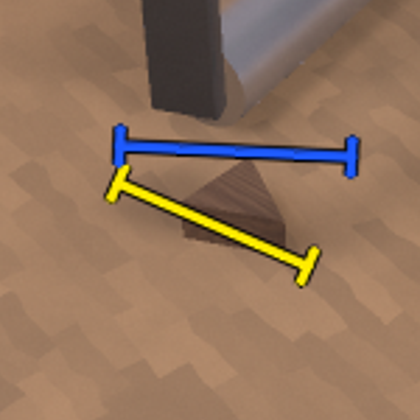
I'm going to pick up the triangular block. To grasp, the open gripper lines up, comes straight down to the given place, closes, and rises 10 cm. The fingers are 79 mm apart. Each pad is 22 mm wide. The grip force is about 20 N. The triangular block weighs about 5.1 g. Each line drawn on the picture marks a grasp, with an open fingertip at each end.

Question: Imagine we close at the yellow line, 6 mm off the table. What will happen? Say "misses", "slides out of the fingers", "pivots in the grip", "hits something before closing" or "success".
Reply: success
